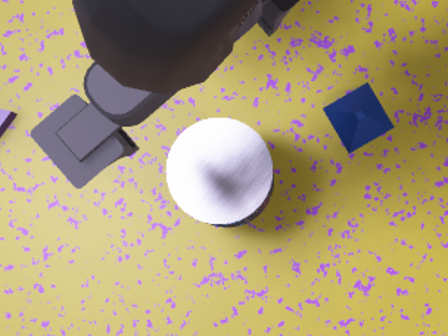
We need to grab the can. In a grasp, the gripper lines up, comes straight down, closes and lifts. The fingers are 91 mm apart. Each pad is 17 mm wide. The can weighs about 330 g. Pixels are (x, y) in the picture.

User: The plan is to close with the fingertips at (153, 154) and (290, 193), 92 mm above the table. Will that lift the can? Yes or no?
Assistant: Yes
